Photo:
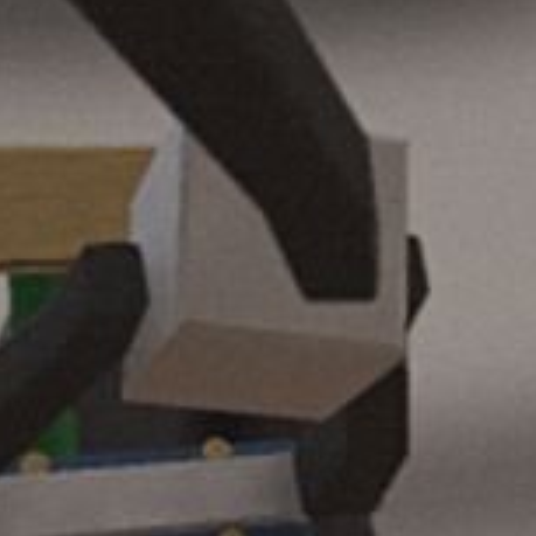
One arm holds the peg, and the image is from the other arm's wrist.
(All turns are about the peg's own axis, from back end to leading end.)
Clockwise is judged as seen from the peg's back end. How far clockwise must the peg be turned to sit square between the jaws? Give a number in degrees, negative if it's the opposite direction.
10
